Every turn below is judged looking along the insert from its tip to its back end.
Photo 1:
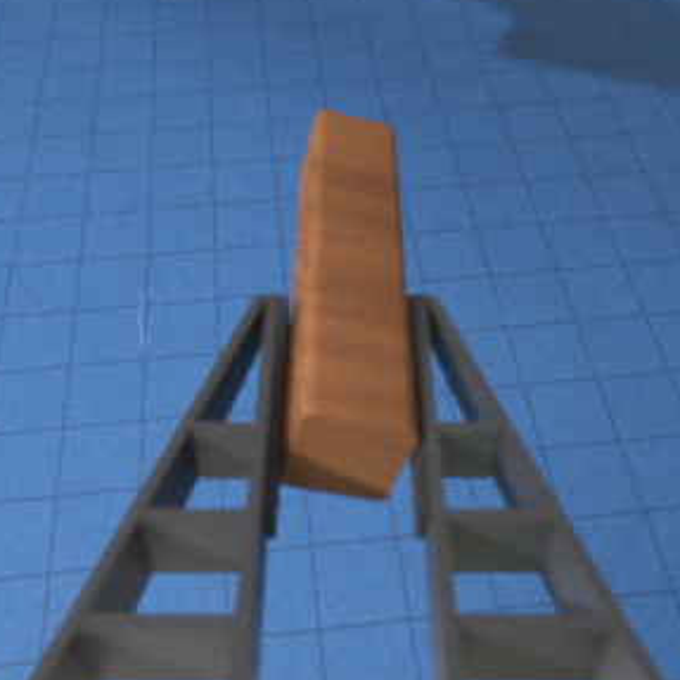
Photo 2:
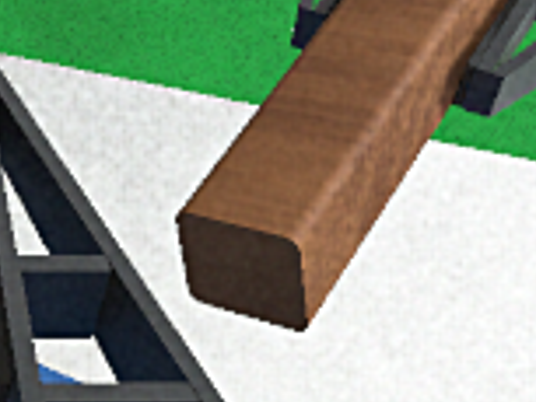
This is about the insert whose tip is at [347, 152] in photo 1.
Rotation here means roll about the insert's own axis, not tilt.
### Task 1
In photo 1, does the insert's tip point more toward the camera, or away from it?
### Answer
away
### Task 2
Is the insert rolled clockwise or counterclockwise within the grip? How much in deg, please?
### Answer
counterclockwise, 15.0 degrees
